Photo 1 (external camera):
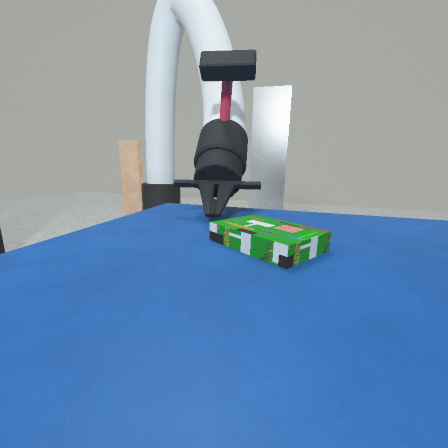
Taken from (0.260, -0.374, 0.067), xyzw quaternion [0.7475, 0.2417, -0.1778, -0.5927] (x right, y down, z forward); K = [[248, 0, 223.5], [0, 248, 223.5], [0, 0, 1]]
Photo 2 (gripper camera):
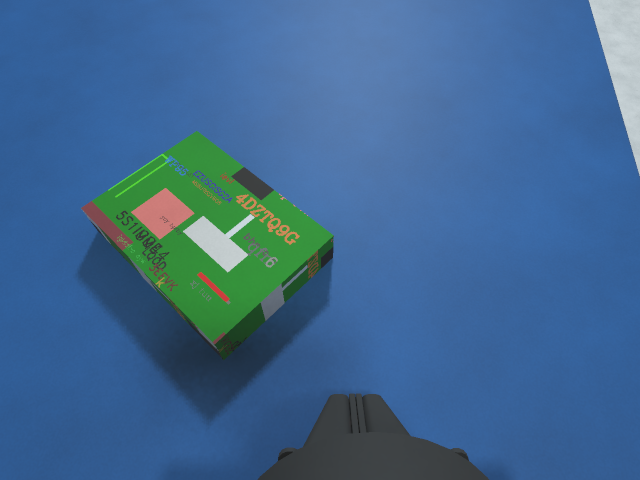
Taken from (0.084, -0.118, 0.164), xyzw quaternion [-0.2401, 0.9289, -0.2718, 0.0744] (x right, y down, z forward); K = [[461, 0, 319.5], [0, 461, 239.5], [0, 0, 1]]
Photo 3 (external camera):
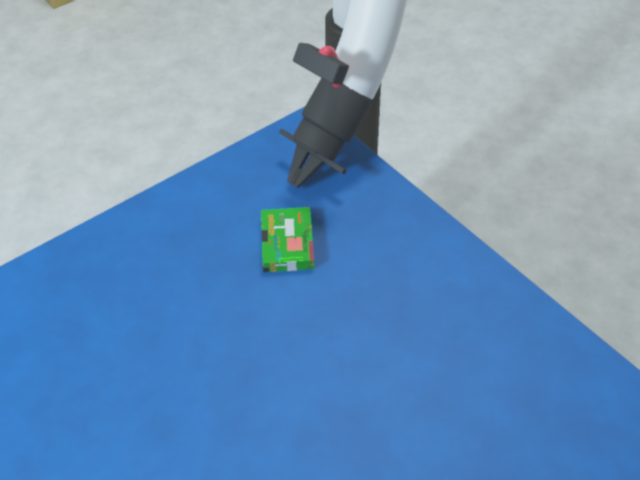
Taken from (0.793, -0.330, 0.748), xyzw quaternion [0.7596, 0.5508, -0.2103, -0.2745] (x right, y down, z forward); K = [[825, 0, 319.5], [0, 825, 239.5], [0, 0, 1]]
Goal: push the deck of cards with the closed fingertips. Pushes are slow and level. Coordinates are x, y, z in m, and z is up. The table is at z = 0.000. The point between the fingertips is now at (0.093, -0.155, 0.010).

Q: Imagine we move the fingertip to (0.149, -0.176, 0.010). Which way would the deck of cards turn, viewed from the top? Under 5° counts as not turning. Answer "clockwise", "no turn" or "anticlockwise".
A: no turn
